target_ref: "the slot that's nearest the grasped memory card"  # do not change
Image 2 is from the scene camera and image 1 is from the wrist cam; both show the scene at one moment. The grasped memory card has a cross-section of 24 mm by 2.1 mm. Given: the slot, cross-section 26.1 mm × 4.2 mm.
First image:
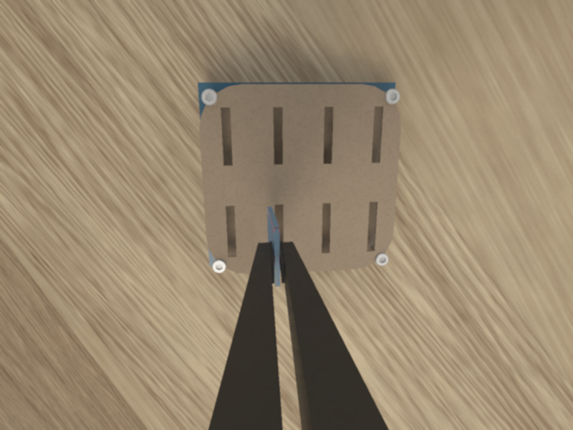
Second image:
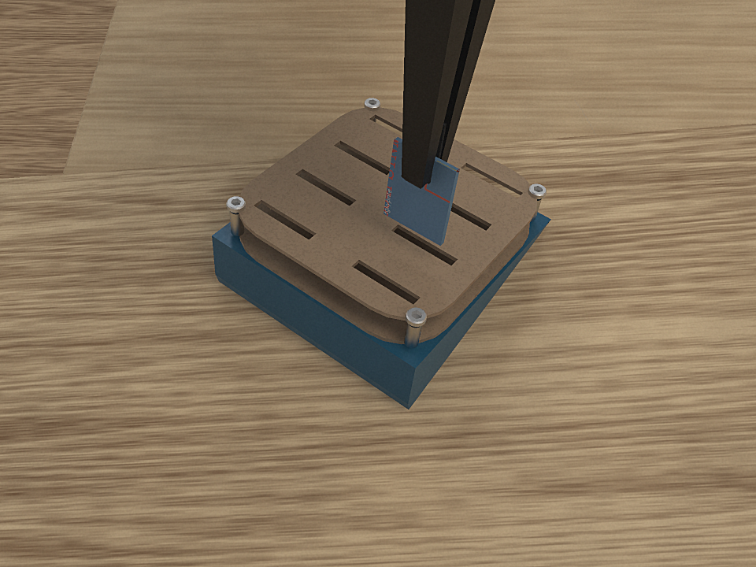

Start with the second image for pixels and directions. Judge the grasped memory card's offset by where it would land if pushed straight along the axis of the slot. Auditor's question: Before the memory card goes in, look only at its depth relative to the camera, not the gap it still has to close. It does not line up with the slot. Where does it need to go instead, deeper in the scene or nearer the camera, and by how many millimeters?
Deeper in the scene, 3.1 mm

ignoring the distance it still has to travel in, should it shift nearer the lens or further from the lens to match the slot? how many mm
further from the lens, 3.1 mm

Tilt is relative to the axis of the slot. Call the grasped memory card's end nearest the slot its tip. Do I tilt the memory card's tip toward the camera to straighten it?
No.

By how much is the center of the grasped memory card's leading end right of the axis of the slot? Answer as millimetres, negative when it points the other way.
-4.8

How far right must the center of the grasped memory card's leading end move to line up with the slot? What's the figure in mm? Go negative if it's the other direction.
4.8
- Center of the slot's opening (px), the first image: (279, 230)
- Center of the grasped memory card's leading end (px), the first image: (269, 231)
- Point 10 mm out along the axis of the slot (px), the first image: (280, 237)
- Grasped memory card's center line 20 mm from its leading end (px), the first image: (274, 246)
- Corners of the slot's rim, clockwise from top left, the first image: (274, 204), (283, 204), (283, 254), (275, 255)
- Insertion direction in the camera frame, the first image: [-0.09, -0.27, 0.96]
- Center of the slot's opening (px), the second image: (424, 244)
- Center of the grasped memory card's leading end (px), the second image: (413, 228)
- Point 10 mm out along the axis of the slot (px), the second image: (427, 224)
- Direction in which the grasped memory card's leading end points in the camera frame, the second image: [-0.10, 0.70, 0.71]
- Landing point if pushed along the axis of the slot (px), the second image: (409, 248)
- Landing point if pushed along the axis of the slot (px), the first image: (268, 225)
